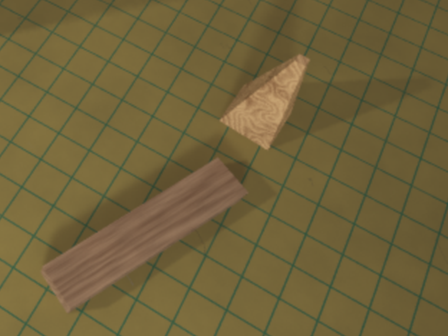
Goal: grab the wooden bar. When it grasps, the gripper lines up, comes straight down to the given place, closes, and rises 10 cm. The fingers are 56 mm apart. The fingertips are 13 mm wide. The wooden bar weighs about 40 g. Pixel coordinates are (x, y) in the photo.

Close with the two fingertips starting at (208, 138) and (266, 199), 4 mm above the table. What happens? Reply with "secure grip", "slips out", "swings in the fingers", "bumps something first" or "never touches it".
never touches it
